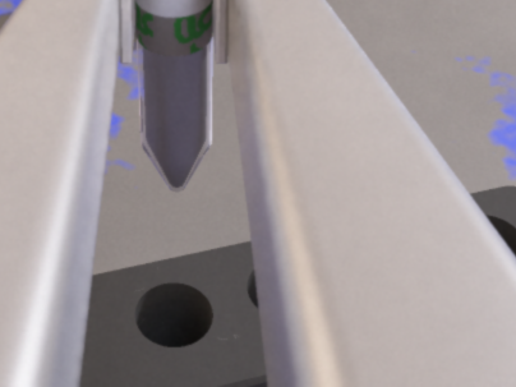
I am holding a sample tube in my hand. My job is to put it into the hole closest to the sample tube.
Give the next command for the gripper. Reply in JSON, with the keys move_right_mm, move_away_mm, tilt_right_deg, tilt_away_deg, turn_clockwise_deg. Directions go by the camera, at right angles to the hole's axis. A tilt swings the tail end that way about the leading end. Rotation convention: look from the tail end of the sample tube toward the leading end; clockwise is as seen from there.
{"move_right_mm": 0.0, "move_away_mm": 4.8, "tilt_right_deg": 2, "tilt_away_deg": 0, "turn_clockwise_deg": 0}
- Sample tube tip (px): (176, 185)
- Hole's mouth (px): (174, 314)
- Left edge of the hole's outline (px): (134, 313)
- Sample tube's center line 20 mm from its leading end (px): (175, 92)
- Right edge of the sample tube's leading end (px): (185, 185)
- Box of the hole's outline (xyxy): [135, 283, 212, 347]
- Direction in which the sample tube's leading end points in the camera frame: [0.01, 0.86, 0.52]
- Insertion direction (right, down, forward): [-0.01, 0.86, 0.51]
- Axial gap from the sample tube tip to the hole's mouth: 38 mm
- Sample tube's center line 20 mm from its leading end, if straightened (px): (178, 92)
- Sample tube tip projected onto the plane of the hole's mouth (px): (173, 335)
